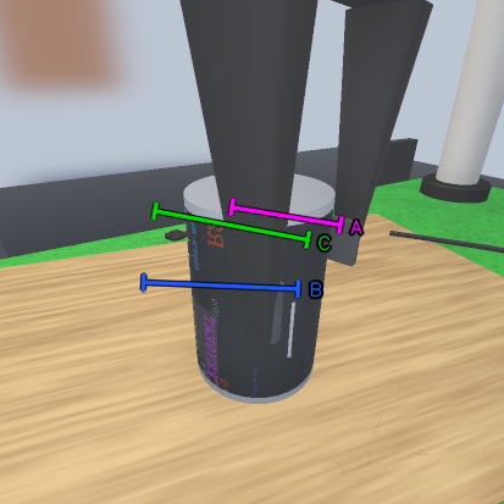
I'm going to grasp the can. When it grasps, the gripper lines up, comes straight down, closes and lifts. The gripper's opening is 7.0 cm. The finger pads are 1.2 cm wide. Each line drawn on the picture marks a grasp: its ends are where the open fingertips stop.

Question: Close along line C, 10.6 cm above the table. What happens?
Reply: It slips out as the fingers close.
